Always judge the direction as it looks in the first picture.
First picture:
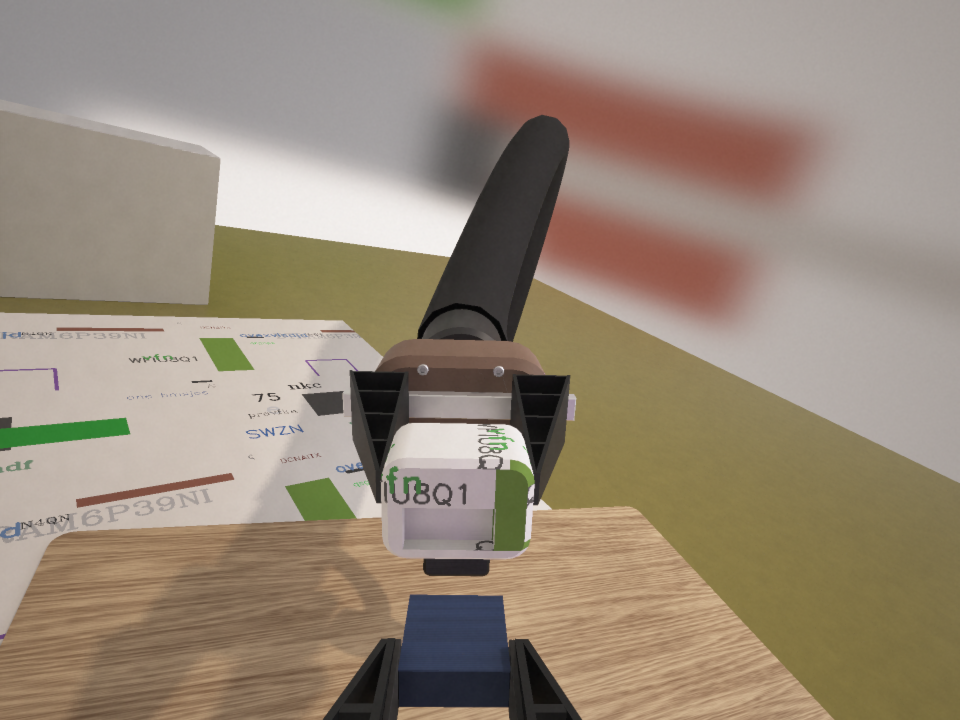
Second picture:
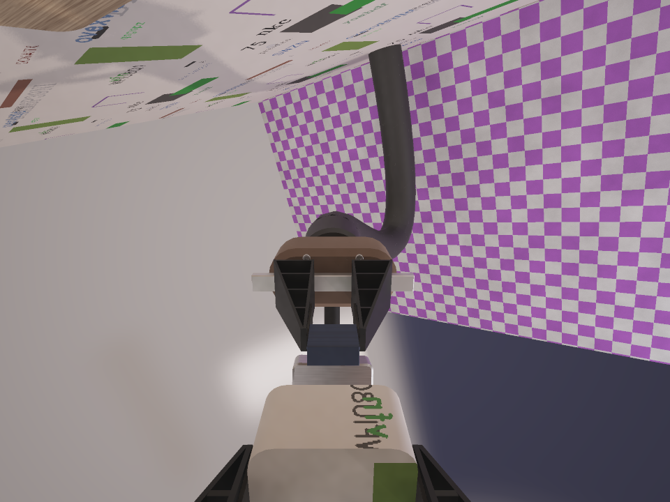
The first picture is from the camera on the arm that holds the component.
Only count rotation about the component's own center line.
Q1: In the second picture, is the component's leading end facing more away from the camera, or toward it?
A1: toward

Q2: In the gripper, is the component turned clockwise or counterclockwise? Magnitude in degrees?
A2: 0°

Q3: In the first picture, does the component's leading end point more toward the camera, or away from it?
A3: away
